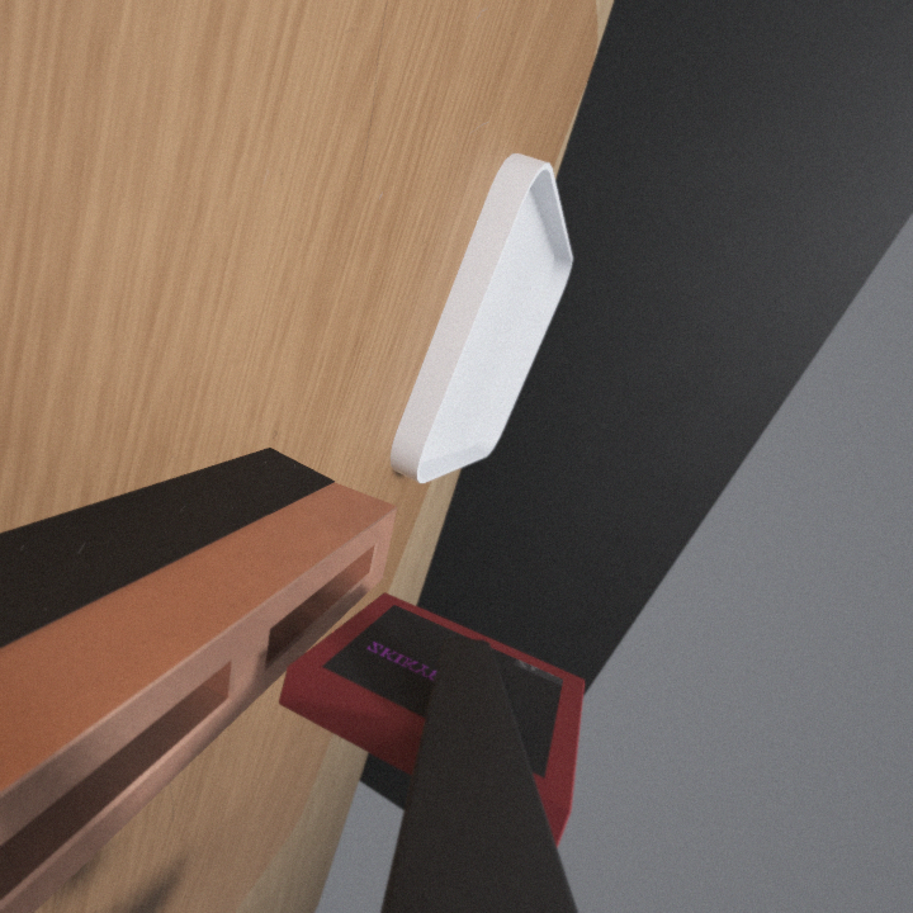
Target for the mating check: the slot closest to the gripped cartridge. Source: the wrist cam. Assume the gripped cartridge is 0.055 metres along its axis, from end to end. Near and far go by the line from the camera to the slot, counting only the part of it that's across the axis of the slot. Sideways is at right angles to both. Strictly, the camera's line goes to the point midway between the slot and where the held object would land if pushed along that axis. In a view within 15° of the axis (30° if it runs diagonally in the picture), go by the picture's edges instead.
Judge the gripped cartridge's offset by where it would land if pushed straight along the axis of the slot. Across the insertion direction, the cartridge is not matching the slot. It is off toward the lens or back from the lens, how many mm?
Toward the lens, 1.8 mm.
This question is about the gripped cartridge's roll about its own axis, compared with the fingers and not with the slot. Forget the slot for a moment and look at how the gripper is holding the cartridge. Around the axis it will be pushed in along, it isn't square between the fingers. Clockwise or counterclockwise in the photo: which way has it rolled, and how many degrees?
clockwise, 28 degrees
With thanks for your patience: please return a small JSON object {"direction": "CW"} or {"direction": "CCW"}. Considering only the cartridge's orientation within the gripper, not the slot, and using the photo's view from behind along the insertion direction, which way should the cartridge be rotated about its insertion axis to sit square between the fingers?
{"direction": "CCW"}
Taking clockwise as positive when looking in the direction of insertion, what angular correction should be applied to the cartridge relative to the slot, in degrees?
-10°
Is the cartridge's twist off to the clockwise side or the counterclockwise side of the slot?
clockwise
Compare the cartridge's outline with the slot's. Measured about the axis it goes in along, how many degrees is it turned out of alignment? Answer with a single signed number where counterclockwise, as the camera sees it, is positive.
-10 degrees
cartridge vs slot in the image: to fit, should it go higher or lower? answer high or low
high
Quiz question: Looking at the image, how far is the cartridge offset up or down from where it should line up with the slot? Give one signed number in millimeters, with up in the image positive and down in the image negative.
-7.4 mm
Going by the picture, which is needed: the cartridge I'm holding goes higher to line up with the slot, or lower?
higher
